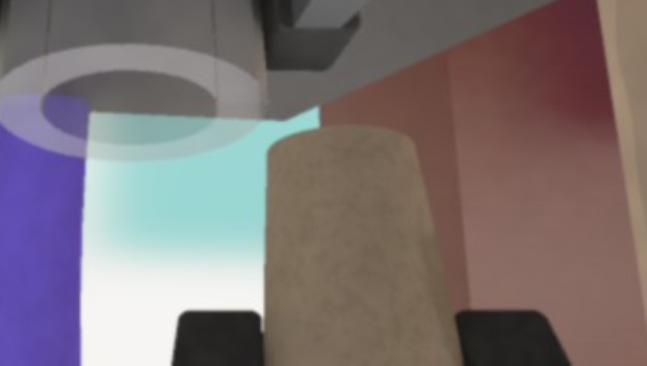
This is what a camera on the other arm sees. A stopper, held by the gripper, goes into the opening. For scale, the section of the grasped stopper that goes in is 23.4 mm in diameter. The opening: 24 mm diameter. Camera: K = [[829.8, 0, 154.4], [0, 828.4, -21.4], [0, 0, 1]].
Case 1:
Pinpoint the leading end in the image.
(339, 152)
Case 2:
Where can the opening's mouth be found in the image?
(130, 111)
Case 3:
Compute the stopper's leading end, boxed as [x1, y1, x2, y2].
[266, 125, 414, 175]
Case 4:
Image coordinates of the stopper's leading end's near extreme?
(345, 125)
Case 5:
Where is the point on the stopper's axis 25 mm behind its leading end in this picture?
(359, 343)
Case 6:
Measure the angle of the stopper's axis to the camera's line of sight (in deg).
71°
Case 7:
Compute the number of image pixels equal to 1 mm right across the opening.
7.4
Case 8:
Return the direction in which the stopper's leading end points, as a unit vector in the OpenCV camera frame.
[0.02, -0.85, 0.52]
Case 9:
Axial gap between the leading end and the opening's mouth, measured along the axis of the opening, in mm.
3 mm
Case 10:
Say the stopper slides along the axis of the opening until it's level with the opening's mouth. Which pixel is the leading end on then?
(337, 134)
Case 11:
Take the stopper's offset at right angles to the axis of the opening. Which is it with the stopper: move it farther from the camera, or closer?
Move it closer to the camera, 11 mm.
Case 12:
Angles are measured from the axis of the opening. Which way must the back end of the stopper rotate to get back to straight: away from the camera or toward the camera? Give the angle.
Toward the camera, 2°
